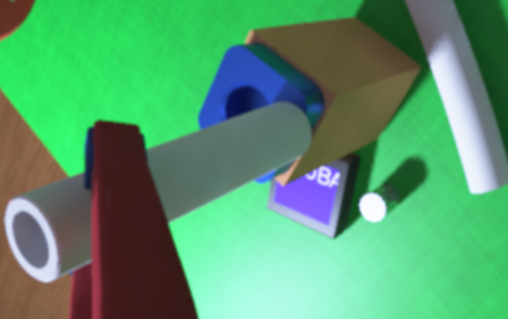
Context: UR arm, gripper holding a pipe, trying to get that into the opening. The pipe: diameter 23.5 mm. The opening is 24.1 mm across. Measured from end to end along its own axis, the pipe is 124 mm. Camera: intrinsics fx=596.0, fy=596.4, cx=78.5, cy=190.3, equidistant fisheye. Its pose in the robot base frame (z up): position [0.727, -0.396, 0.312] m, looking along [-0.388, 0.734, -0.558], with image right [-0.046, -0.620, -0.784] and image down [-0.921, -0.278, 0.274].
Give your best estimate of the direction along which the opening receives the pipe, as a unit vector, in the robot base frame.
[0.00, 0.00, -1.00]
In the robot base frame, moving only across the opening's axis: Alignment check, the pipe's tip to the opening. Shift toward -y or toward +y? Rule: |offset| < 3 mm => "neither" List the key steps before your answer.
Move toward the bottom of the picture ≈ -11.5 mm, along [-0.89, -0.46, 0.00]
Move away from the viewer ≈ 17.8 mm, along [-0.46, 0.89, 0.00]
y: -11.5 × -0.46 + 17.8 × 0.89 = 21.1 mm
Answer: +y
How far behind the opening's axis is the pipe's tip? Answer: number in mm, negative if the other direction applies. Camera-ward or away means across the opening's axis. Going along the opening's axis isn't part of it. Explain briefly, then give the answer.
Leading end at (285, 131), opening at (245, 114)
Gap along the axis ≈ 1.0 mm
Pushed straight in, it lands at (286, 130)
Its miss has a component of 34.4 px toward the viewer
Scale that way ≈ 1.94 px/mm
Offset = 34.4 / 1.94 = 17.7 mm
Answer: -17.7
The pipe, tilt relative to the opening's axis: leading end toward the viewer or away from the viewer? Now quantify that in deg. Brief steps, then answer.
If it were straight, the pipe would be seen about 35° from end-on
It's seen about 34° from end-on
Its rear end leans 35 - 34 = 1° toward the viewer, so its leading end points away from the viewer
Answer: 1° away
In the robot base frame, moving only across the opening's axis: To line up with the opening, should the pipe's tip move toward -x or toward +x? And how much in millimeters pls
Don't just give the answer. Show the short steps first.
Move toward the bottom of the picture ≈ -11.5 mm, along [-0.89, -0.46, 0.00]
Move away from the viewer ≈ 17.8 mm, along [-0.46, 0.89, 0.00]
x: -11.5 × -0.89 + 17.8 × -0.46 = 2.0 mm
Answer: 2.0 mm +x
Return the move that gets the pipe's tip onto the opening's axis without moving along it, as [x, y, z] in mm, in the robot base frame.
[2.0, 21.0, 0.0]
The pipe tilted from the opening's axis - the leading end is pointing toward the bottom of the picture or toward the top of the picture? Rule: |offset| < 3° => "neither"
neither
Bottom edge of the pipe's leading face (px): (295, 159)
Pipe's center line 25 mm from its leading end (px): (250, 146)
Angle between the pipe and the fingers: 50°
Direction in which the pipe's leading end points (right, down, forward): [0.76, -0.29, 0.59]
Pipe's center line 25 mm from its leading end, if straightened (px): (248, 144)
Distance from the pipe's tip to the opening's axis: 21.1 mm
